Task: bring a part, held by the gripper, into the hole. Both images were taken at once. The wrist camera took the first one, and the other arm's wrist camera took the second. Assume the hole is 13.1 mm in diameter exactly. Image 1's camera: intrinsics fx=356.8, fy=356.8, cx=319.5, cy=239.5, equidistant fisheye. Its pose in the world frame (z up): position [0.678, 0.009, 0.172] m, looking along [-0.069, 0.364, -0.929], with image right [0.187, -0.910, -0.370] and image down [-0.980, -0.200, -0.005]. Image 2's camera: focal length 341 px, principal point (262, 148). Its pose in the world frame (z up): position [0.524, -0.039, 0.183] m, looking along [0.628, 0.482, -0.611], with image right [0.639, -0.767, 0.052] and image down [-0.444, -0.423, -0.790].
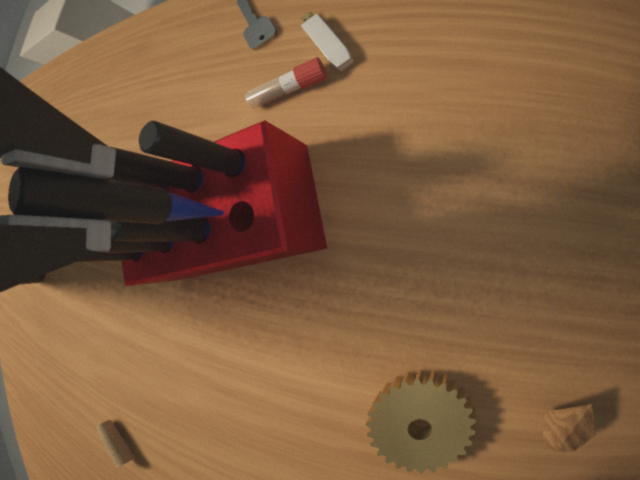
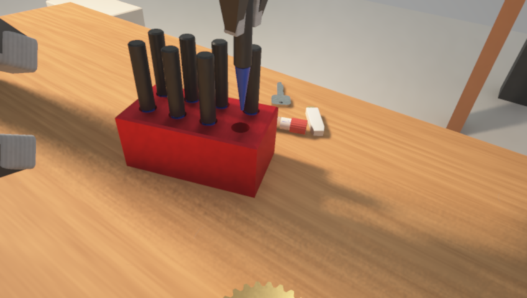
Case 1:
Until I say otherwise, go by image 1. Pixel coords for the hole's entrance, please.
(241, 216)

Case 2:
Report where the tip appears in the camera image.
(222, 213)

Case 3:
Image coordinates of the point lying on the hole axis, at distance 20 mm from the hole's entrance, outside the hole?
(211, 213)

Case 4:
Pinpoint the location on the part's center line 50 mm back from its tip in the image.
(116, 201)

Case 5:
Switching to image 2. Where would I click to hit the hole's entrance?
(240, 127)

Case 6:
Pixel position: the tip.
(242, 109)

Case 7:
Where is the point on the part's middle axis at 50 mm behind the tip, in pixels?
(242, 36)

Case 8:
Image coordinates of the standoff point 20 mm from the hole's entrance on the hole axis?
(240, 102)

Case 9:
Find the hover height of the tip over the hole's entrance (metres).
0.015 m

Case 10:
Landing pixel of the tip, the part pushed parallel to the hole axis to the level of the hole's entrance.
(241, 127)

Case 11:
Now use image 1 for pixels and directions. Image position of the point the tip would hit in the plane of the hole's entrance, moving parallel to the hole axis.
(242, 215)

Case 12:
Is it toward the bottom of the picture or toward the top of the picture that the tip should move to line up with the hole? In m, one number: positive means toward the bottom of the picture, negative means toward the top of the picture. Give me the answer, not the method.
0.001

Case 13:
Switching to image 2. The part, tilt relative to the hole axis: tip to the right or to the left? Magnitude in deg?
0°

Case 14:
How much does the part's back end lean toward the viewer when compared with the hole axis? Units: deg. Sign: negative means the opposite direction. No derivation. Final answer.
0
